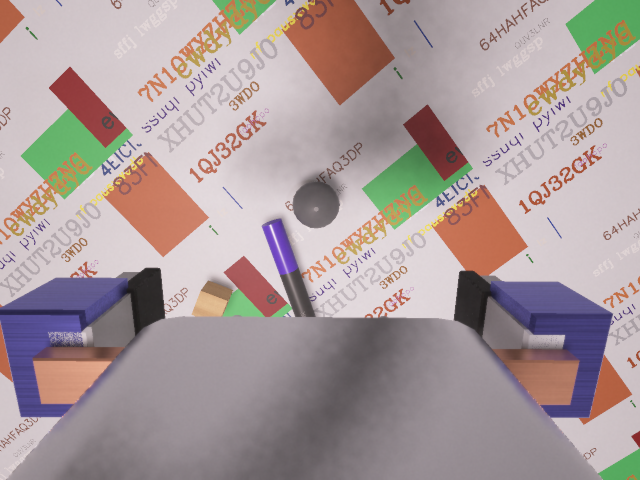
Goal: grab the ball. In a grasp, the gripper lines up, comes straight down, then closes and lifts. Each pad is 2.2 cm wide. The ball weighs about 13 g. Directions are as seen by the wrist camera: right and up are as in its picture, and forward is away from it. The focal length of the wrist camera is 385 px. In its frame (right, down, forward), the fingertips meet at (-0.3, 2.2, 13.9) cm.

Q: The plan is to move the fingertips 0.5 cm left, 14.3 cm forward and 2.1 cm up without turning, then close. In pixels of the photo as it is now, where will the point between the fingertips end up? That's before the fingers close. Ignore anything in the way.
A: (309, 241)

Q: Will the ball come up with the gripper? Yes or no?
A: No

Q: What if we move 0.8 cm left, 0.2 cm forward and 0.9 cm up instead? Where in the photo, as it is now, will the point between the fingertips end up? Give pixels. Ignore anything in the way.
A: (289, 275)

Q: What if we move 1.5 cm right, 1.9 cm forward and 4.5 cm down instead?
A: (349, 403)

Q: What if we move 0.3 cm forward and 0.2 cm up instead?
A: (311, 295)

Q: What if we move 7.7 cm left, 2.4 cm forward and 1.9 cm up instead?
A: (129, 246)

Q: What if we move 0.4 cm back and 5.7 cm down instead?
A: (310, 464)

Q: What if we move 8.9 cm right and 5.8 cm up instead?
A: (558, 141)

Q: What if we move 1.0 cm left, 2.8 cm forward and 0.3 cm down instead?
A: (289, 298)

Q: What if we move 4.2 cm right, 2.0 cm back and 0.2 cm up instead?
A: (447, 304)
